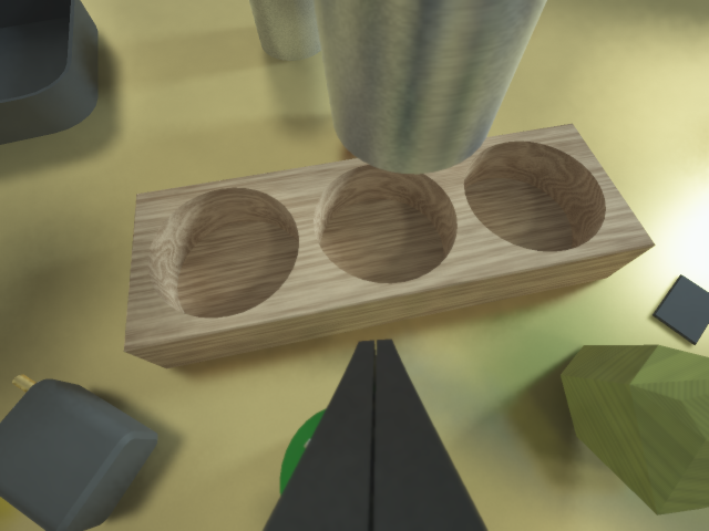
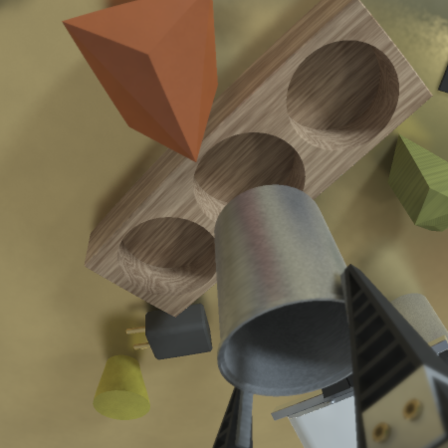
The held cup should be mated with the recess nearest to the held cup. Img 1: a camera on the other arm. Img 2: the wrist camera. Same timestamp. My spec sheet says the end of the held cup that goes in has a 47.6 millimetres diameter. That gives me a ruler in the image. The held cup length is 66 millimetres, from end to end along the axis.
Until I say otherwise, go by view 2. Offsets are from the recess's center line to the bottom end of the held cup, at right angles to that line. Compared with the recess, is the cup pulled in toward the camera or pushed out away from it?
Pulled in

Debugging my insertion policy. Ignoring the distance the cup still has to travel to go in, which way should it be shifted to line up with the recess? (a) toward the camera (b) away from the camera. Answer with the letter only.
b

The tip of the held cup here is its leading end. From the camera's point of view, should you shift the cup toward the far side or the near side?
The far side

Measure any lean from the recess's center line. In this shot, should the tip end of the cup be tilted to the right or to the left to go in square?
It should be tilted to the left.

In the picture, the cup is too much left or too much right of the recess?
Too much right

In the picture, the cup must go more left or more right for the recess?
More left

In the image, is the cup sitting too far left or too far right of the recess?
Right
